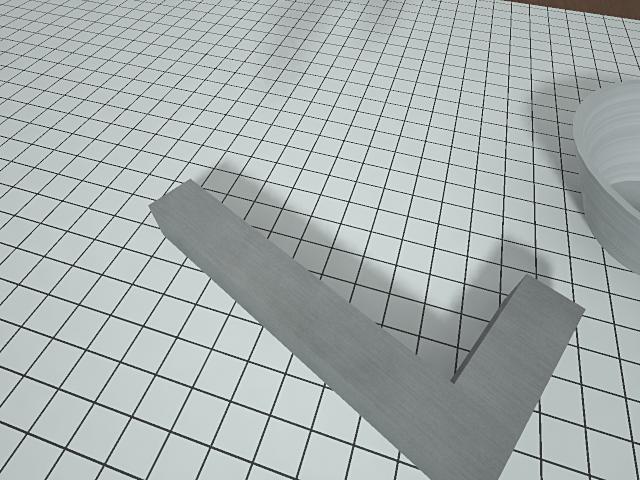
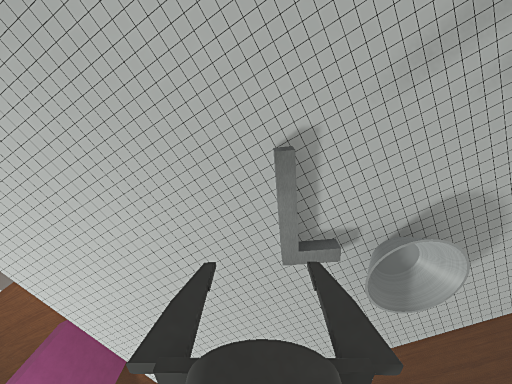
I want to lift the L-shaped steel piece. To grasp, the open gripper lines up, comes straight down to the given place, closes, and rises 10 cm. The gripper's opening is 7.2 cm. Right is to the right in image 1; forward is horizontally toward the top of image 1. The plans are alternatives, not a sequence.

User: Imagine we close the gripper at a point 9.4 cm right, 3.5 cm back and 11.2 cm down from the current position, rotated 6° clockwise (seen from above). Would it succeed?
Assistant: No.

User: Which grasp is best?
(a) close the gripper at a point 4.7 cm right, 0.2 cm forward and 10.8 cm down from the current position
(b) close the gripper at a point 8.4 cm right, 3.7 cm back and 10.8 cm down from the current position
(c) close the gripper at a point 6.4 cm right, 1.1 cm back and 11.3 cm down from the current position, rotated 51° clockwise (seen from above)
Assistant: (a)

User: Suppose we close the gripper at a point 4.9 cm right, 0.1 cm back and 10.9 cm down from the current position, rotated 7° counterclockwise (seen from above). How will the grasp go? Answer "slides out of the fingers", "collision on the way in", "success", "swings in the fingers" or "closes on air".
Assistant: success

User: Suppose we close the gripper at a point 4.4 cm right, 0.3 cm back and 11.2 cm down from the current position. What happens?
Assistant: It's held firmly, and lifts cleanly.

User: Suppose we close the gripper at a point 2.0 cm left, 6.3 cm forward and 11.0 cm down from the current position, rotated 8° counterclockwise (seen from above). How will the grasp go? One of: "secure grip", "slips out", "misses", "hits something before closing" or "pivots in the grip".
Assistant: pivots in the grip

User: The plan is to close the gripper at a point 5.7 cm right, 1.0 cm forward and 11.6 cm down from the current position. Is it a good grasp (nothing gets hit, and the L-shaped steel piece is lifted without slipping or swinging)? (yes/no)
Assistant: yes

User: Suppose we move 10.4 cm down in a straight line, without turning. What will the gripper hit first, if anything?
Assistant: The L-shaped steel piece

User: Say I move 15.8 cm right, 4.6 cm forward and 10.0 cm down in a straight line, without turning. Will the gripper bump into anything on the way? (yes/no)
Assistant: yes

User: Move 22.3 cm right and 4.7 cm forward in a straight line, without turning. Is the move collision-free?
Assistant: Yes

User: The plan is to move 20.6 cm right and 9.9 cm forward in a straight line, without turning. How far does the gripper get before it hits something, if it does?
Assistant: All the way
